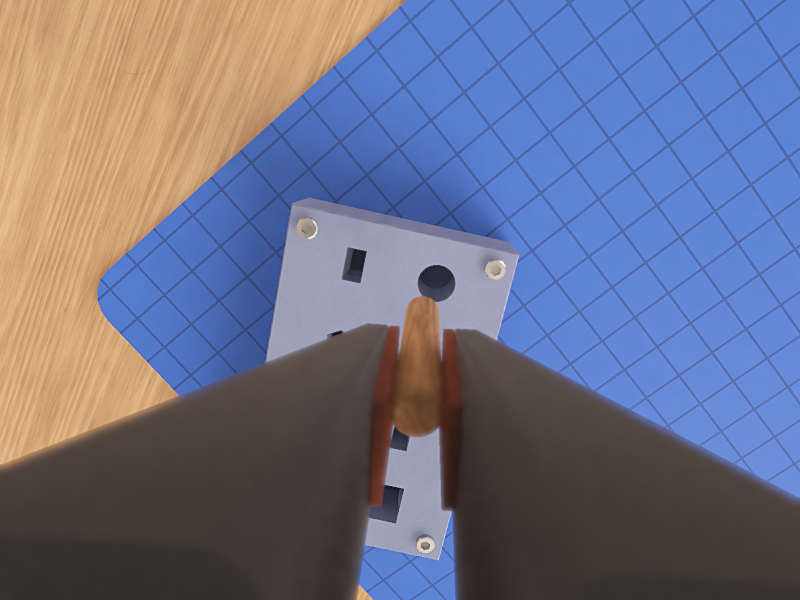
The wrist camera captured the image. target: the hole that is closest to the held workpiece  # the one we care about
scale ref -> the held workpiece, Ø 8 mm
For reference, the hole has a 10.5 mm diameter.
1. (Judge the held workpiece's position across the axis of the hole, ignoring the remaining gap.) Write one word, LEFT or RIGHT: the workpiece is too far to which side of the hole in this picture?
LEFT

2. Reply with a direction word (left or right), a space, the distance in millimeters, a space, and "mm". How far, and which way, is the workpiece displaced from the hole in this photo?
left 4 mm

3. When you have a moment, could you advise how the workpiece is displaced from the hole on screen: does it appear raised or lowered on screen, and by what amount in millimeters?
Lowered, 3 mm

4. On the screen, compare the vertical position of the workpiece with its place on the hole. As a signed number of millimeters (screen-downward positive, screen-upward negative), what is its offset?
+3 mm
